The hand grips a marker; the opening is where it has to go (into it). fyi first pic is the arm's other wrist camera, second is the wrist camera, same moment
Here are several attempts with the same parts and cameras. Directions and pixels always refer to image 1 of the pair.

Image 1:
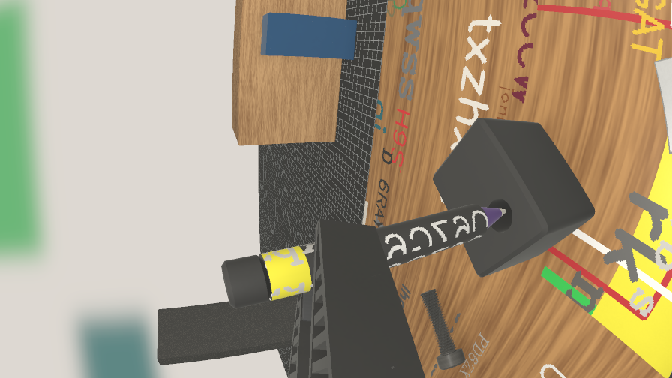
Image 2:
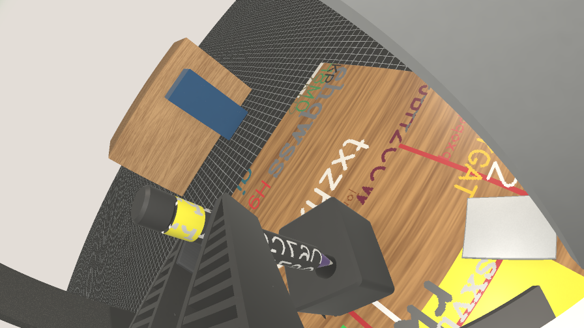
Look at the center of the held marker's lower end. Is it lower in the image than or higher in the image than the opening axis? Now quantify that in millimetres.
1 mm higher

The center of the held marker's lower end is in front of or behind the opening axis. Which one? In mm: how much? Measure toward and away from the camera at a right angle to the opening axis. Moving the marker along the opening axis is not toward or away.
5 mm in front

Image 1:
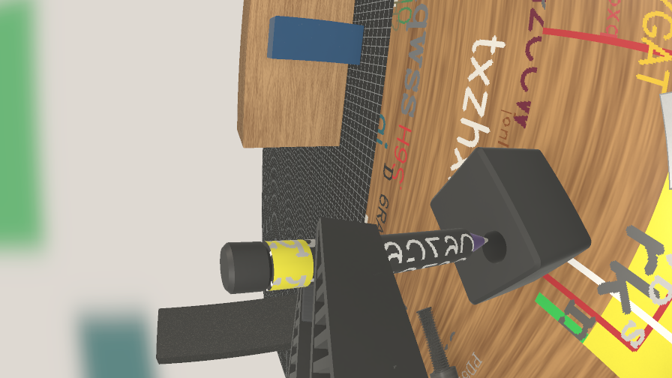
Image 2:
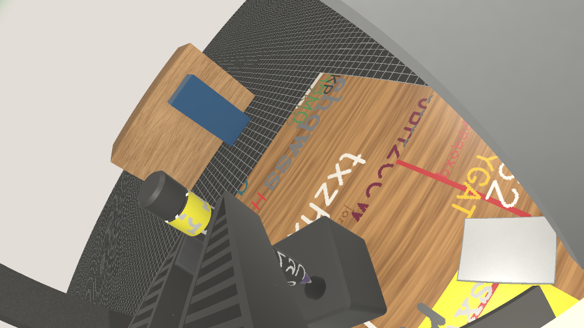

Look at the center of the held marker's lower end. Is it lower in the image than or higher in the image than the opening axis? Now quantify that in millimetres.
3 mm higher

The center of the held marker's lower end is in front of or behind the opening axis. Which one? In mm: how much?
3 mm behind

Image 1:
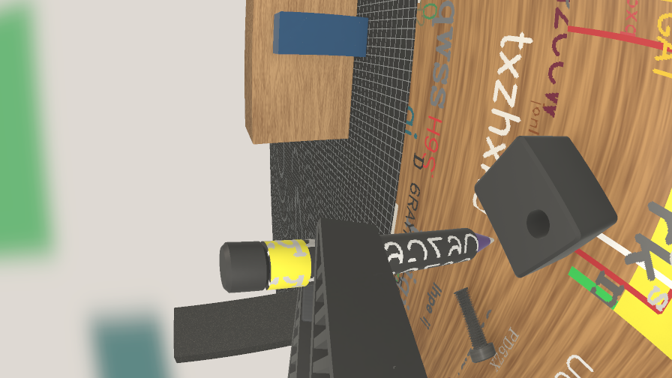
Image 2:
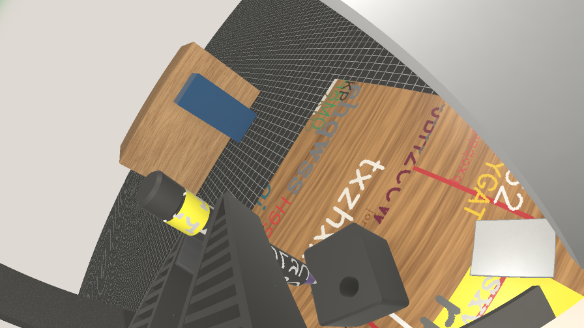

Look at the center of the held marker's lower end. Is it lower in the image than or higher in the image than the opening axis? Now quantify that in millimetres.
1 mm lower

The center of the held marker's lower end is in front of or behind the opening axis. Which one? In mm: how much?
2 mm behind

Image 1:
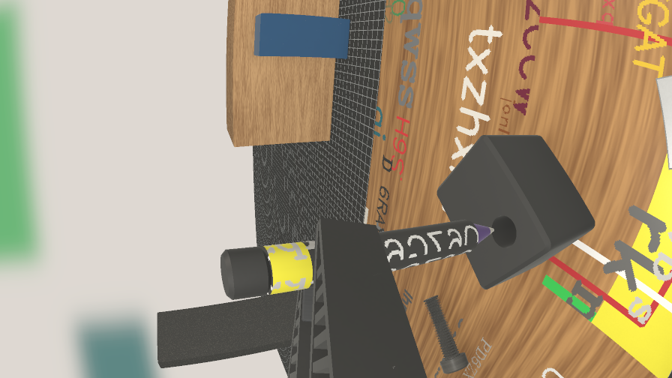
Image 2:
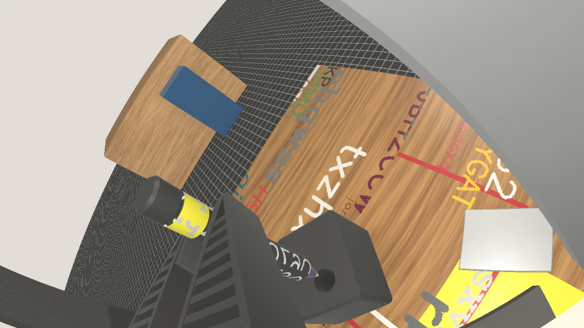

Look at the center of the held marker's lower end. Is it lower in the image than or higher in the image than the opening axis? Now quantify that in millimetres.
2 mm higher

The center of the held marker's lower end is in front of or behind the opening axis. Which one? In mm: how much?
0 mm

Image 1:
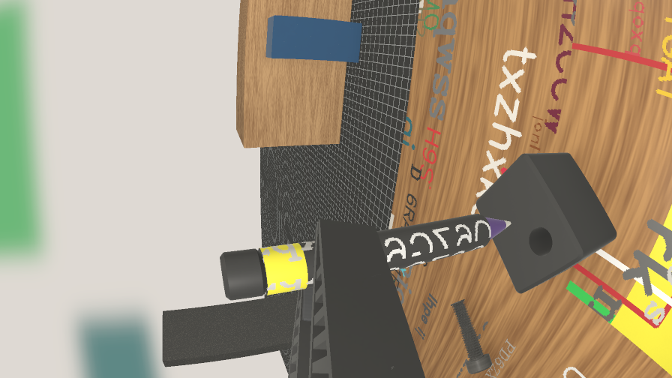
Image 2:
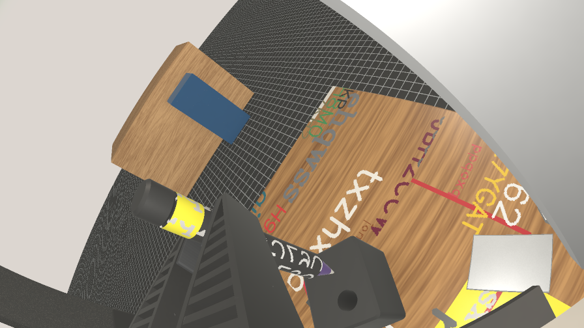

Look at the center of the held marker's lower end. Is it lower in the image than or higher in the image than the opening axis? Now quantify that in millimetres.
11 mm higher

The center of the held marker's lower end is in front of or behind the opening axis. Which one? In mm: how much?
8 mm in front

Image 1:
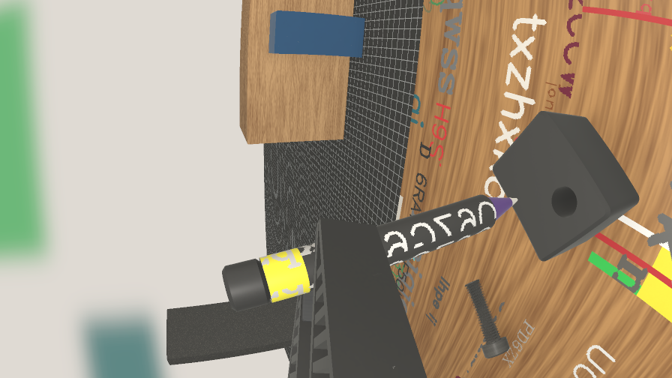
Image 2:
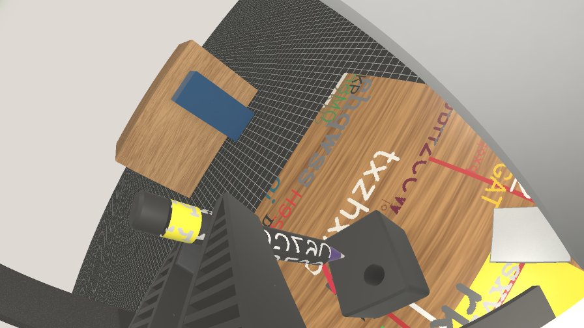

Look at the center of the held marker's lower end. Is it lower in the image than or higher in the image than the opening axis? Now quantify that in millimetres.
5 mm higher

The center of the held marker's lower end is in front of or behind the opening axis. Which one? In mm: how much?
2 mm behind
